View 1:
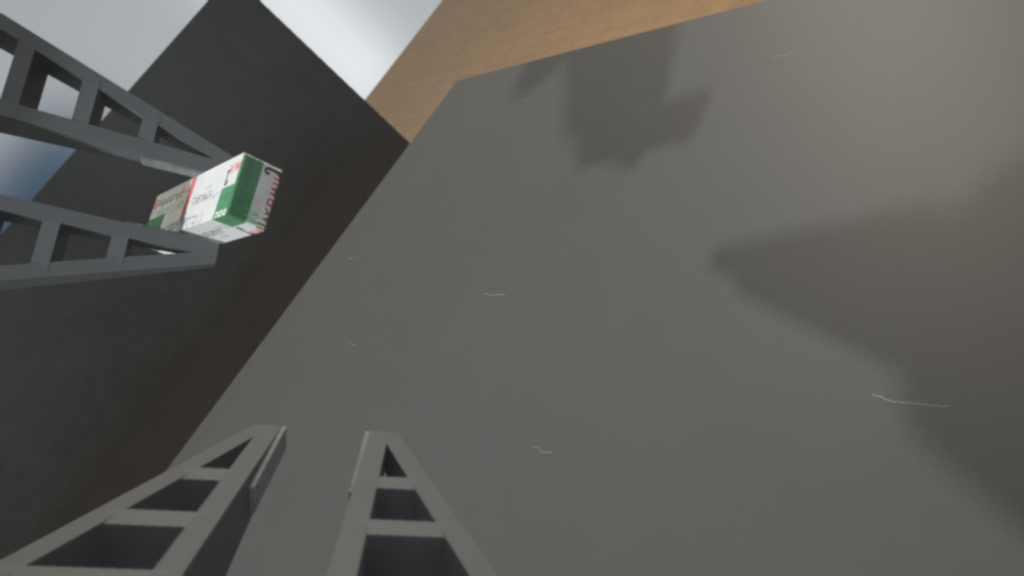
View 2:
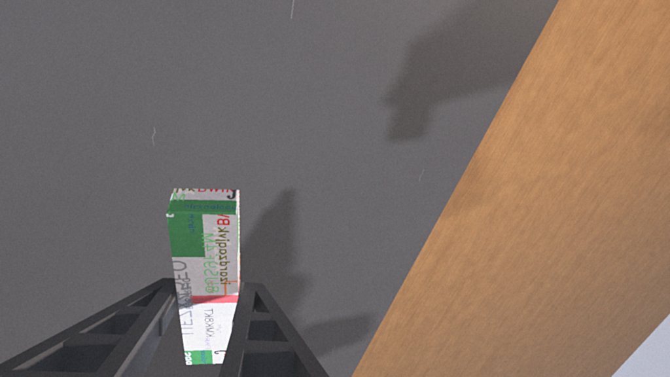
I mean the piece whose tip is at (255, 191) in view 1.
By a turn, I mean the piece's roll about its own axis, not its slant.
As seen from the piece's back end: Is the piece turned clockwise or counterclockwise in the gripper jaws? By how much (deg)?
counterclockwise, 5°

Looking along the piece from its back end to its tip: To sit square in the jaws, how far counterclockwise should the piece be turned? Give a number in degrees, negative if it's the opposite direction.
-5

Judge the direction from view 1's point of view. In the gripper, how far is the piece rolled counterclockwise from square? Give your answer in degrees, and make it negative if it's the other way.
-5

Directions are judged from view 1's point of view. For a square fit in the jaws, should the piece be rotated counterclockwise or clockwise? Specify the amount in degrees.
counterclockwise, 5°
